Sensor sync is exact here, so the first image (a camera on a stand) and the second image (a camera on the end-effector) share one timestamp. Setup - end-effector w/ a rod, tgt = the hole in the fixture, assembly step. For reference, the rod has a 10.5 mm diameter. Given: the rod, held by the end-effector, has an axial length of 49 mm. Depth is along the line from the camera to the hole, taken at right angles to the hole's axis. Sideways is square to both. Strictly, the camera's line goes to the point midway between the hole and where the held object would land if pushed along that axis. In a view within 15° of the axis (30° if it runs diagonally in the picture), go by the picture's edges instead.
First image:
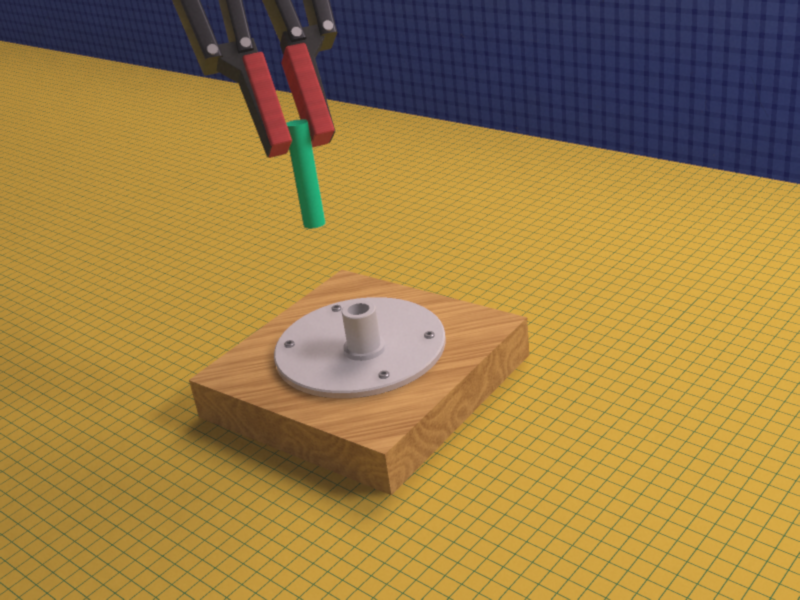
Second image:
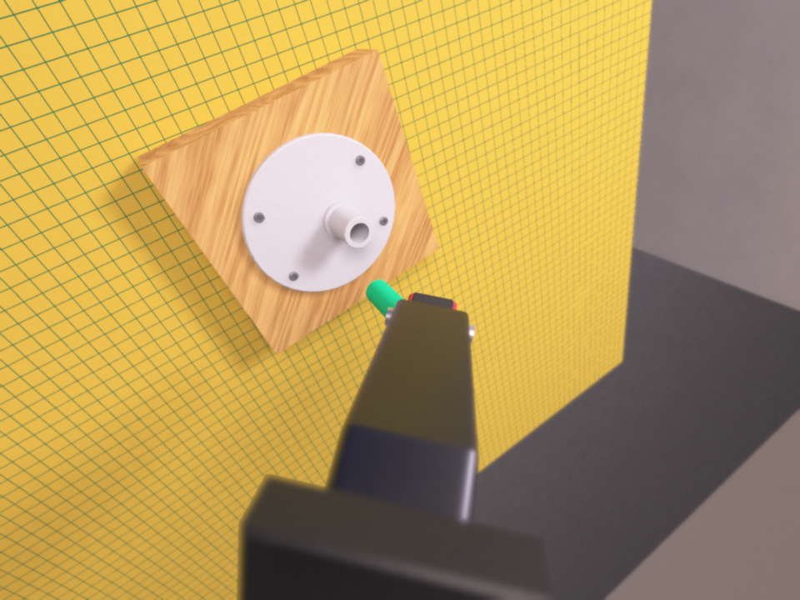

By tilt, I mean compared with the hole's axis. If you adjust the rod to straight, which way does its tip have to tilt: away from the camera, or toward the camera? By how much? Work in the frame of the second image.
Toward the camera, 5 degrees
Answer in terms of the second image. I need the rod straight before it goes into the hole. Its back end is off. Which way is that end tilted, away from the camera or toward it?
Toward the camera.
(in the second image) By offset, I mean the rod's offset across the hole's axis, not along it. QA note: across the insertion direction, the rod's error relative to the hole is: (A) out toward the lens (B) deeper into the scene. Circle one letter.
A
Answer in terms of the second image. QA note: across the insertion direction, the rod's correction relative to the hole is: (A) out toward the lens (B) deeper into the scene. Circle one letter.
B
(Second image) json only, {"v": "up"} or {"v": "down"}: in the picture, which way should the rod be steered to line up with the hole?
{"v": "up"}
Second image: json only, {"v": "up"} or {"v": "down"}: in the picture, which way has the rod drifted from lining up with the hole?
{"v": "down"}
